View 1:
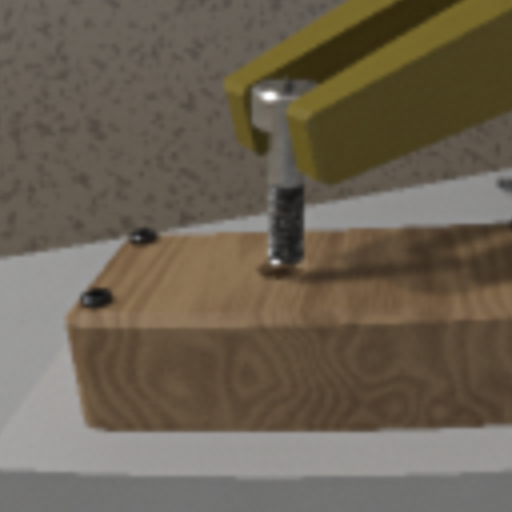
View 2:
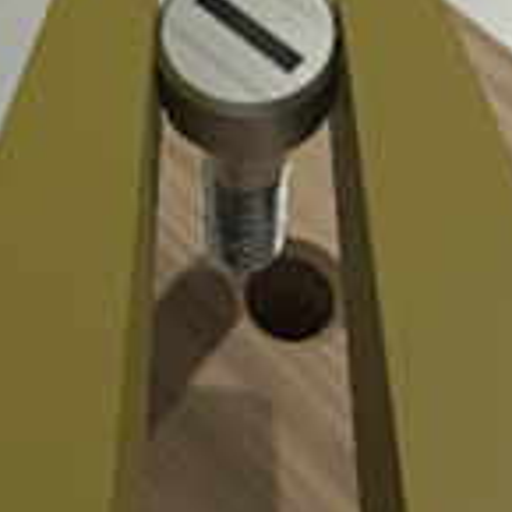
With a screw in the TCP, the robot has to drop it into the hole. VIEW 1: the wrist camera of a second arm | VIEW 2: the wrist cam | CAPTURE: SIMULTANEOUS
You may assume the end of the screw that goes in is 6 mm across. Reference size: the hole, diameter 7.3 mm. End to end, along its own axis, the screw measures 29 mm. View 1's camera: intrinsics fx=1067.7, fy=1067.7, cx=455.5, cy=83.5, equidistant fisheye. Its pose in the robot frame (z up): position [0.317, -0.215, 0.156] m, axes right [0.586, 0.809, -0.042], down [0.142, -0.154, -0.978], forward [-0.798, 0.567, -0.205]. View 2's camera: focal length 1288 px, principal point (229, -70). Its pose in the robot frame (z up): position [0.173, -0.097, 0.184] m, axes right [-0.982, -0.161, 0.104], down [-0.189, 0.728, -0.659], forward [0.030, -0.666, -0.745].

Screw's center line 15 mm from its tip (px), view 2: (245, 142)
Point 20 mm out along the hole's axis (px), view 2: (333, 156)
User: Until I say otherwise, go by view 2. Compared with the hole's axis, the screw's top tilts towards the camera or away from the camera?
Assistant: Towards
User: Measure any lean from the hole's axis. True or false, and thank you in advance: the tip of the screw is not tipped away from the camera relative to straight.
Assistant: False
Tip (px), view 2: (243, 238)
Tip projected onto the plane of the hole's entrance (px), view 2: (238, 259)
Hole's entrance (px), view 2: (291, 291)
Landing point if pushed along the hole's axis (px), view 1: (287, 278)
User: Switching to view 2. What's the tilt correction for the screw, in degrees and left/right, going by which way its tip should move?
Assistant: 5° left
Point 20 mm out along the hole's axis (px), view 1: (274, 152)
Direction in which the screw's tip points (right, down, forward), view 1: [-0.07, 0.97, 0.24]
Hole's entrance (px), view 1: (285, 268)
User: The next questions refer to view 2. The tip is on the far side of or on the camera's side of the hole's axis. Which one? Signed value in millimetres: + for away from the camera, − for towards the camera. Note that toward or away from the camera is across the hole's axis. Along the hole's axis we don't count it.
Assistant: 1
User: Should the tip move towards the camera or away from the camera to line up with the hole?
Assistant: Towards
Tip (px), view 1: (285, 259)
